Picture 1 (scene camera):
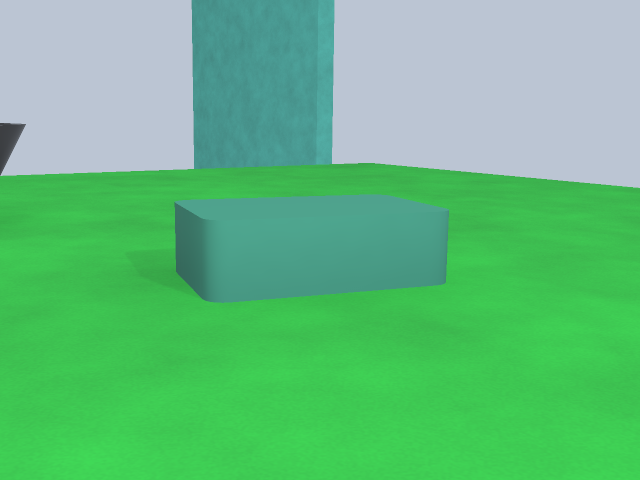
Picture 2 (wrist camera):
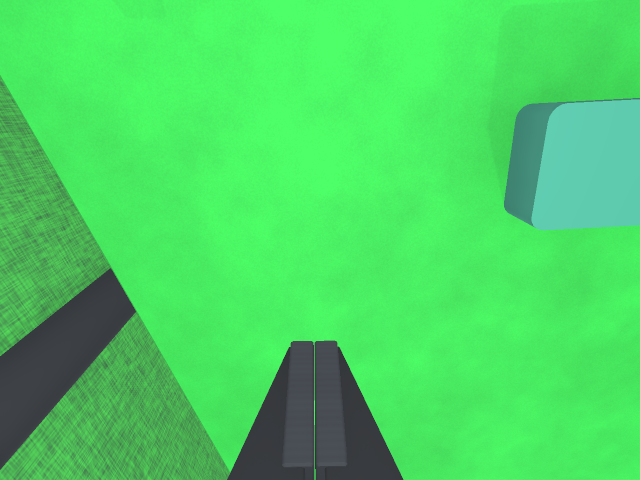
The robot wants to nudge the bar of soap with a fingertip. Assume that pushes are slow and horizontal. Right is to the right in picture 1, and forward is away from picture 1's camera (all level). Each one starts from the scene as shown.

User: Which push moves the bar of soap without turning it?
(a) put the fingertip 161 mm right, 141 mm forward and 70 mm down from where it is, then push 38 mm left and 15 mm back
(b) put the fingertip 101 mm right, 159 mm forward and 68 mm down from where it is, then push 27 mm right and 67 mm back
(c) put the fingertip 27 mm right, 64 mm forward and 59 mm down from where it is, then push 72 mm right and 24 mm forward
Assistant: (c)
